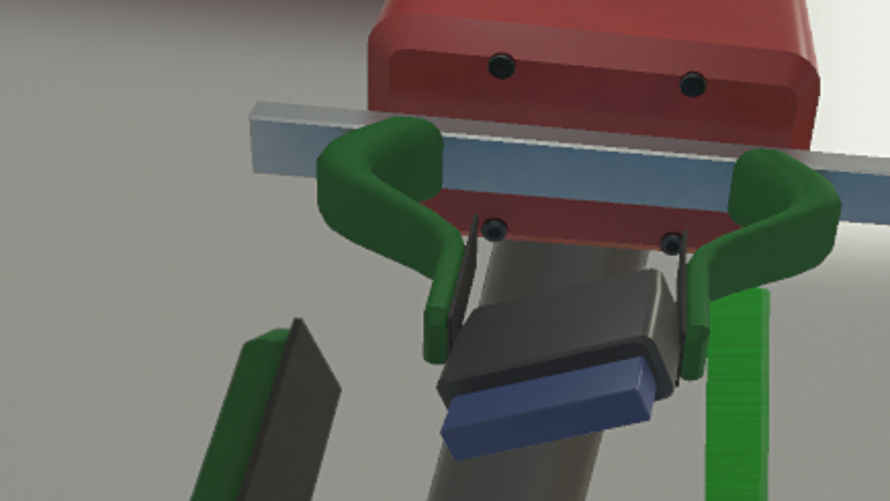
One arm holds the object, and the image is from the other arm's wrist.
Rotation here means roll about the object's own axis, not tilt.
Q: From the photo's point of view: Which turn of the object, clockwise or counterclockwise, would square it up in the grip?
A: clockwise

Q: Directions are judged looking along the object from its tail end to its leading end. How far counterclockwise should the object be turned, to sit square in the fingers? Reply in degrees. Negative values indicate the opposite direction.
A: 24

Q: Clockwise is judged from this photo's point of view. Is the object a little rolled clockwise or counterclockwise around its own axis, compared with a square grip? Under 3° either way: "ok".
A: counterclockwise
